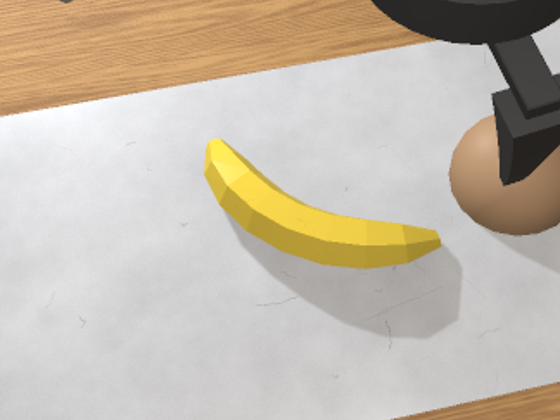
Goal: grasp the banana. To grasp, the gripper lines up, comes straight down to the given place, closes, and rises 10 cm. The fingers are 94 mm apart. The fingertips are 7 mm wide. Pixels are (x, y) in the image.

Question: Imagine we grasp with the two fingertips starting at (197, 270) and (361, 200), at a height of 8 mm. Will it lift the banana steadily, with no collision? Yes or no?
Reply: Yes
